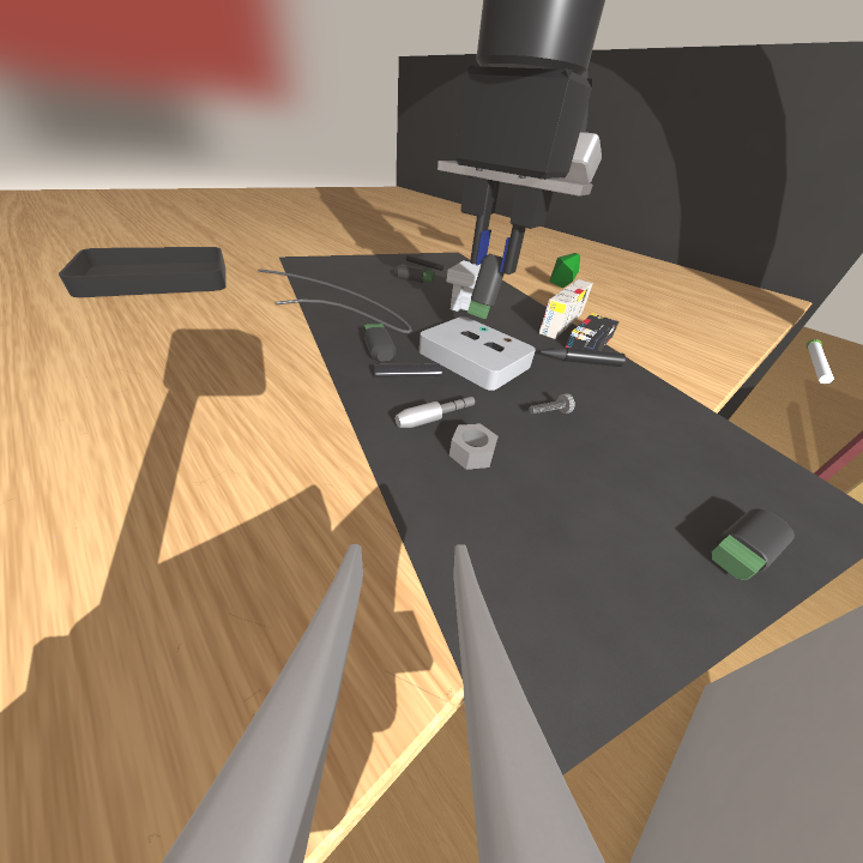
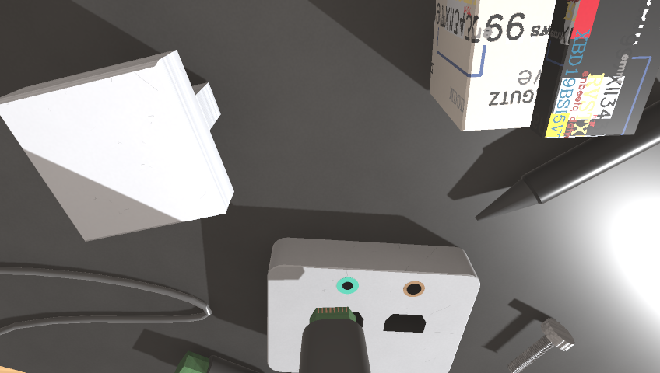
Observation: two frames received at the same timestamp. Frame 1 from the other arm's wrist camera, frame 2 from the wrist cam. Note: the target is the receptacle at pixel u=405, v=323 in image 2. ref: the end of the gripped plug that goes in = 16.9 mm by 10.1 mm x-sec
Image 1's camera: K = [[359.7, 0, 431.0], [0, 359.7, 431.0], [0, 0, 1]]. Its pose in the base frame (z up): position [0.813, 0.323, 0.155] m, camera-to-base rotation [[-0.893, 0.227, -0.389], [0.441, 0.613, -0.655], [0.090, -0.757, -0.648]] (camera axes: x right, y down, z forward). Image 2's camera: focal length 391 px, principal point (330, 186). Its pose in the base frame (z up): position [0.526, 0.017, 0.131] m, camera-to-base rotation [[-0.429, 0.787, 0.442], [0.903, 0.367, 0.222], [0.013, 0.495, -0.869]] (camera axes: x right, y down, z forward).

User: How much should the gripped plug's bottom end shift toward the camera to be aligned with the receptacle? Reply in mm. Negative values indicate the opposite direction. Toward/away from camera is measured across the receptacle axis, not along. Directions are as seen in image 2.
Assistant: -20.7
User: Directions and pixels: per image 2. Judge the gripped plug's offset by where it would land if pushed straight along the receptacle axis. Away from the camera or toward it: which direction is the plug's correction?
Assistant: Away from the camera.
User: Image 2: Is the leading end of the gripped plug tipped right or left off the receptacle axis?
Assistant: Left
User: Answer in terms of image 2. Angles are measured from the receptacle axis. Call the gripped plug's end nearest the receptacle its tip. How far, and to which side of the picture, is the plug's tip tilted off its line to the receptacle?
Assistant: 2° to the left
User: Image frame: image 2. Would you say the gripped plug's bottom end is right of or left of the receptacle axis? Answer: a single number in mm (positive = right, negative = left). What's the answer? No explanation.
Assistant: -28.0
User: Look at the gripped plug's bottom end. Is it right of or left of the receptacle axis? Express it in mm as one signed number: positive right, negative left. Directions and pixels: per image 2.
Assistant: -28.0
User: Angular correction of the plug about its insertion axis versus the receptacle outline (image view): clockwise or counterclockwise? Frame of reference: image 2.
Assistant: clockwise
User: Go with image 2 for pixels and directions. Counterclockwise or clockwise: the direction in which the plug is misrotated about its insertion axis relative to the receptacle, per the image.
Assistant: counterclockwise
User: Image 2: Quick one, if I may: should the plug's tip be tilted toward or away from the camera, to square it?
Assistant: Toward
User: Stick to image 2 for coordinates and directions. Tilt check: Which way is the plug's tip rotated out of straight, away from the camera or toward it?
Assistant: The tip is rotated 16° away from the camera.
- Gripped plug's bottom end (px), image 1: (477, 315)
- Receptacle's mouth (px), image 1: (495, 346)
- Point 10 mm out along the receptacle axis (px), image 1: (497, 335)
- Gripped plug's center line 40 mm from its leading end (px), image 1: (492, 268)
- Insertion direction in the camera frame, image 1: [-0.09, 0.76, 0.65]
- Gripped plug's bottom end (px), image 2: (332, 319)
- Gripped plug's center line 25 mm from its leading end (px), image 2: (334, 364)
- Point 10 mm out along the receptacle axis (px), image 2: (409, 343)
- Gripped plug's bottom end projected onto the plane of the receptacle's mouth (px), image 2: (332, 295)
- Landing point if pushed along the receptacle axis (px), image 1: (475, 328)
